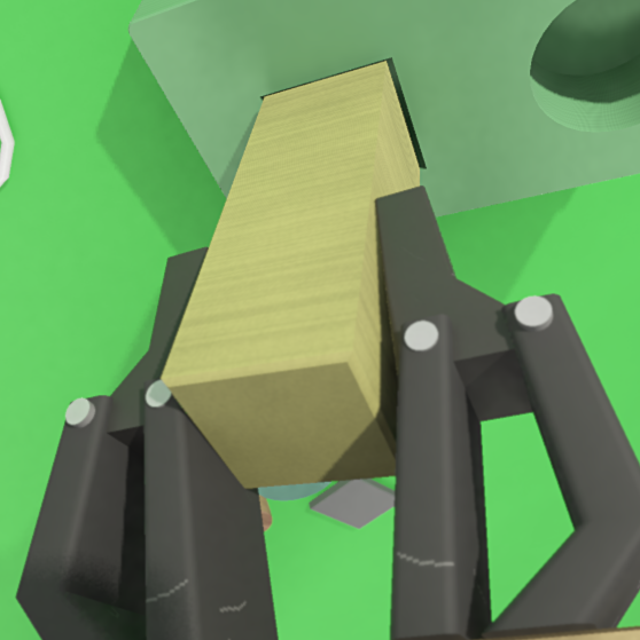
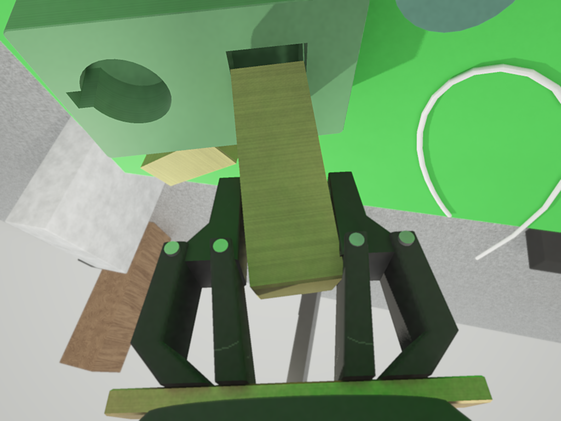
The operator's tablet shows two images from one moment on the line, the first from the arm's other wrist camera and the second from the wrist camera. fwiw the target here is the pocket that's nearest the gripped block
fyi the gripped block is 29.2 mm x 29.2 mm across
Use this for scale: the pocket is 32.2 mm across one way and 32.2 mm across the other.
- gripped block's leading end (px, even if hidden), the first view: (344, 132)
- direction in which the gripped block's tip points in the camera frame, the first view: [0.14, -0.69, 0.71]
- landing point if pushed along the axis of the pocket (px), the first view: (345, 125)
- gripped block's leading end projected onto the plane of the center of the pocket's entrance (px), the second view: (268, 84)
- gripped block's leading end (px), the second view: (269, 89)
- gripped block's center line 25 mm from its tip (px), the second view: (275, 137)
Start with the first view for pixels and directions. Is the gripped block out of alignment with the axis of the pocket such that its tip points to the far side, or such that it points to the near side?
far side
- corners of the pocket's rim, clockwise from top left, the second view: (225, 51), (307, 42), (305, 102), (238, 110)
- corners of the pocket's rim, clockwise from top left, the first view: (259, 96), (391, 57), (426, 168), (308, 197)
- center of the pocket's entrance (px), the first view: (345, 134)
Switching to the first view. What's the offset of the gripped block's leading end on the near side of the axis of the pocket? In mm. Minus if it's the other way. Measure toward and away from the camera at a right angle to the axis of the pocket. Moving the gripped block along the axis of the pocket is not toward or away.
2
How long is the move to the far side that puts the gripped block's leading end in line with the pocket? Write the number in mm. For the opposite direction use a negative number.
2
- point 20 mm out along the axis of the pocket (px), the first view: (341, 186)
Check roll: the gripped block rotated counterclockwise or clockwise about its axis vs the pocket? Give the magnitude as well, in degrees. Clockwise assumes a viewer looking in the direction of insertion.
0°
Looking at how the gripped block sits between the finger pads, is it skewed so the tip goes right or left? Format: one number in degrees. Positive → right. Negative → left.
5
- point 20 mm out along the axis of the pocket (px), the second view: (273, 114)
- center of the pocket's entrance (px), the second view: (269, 79)
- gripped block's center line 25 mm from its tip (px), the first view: (333, 193)
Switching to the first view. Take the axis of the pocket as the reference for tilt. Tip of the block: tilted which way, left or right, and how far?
3° to the right
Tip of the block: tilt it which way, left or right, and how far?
3° to the left
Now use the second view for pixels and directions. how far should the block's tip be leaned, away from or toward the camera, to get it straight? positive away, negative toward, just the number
+5°
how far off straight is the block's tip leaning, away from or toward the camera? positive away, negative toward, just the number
-5°
